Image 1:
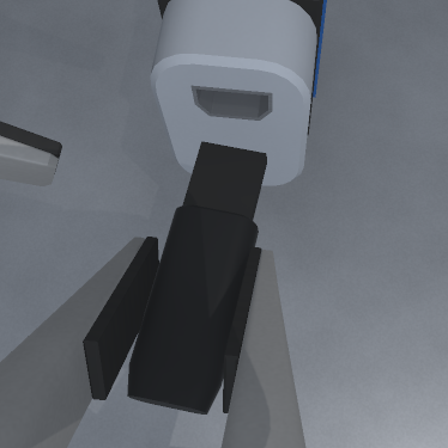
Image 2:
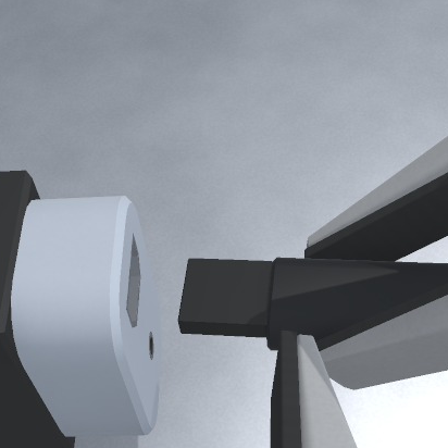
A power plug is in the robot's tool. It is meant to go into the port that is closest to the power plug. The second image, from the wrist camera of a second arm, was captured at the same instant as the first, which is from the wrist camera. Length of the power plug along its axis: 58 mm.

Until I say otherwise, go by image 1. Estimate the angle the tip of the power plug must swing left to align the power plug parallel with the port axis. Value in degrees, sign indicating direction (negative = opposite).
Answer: 6

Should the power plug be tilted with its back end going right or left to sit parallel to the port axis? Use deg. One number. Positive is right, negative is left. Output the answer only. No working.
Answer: 6

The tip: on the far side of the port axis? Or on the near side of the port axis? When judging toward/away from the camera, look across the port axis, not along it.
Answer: Far side

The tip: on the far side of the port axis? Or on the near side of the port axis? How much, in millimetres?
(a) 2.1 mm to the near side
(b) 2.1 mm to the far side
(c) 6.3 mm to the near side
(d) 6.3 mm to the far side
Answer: d

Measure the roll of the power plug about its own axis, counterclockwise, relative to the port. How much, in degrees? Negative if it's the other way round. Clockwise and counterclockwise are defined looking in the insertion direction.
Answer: 0
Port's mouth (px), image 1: [233, 104]
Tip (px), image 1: [235, 155]
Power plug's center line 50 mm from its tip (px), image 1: [178, 367]
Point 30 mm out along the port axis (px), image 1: [214, 226]
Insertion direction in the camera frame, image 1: [0.10, -0.95, 0.30]
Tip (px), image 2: [185, 299]
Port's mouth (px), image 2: [134, 285]
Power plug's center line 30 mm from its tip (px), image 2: [340, 306]
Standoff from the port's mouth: 8.8 mm
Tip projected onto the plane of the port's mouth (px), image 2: [140, 301]
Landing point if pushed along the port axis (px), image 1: [240, 123]
